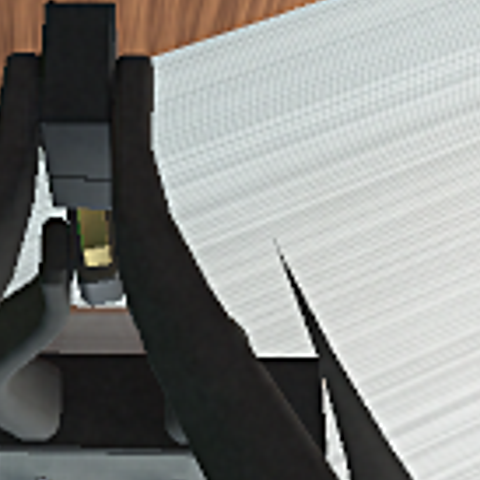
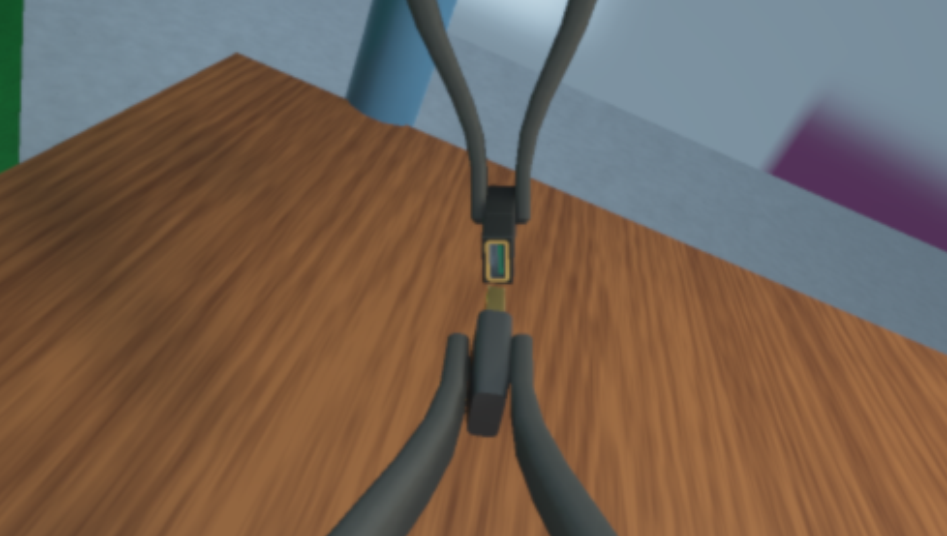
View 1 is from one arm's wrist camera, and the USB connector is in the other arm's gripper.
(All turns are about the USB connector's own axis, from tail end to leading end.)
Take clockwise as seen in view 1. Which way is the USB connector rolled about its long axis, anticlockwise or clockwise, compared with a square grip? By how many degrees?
anticlockwise, 10.4 deg
